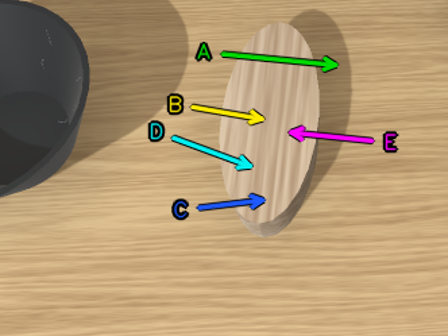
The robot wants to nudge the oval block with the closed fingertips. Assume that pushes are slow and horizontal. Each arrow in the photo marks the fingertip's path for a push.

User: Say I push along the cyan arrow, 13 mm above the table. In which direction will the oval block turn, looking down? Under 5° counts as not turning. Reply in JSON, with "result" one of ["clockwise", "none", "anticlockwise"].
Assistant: {"result": "anticlockwise"}
